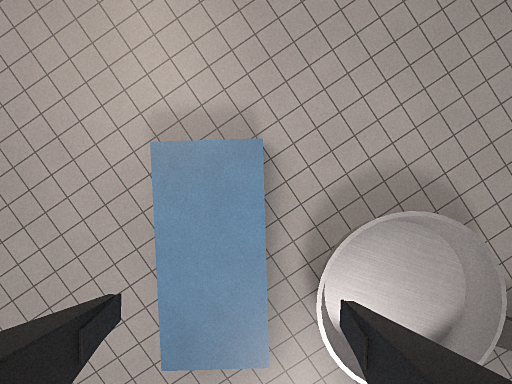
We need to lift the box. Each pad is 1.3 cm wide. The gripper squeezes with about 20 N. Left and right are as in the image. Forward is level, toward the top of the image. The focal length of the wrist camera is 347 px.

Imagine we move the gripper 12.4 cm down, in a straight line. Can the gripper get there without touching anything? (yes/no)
no

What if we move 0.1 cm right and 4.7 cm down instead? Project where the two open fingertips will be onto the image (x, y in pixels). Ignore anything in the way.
[153, 275] and [321, 280]

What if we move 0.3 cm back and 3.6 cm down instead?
[146, 286] and [324, 291]

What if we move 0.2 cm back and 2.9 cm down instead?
[142, 289] and [327, 294]

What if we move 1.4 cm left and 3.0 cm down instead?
[116, 284] and [300, 290]

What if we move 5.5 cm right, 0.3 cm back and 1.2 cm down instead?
[241, 303] and [444, 308]

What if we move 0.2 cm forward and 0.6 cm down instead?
[126, 298] and [336, 304]

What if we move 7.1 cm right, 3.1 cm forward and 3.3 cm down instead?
[273, 226] and [456, 231]
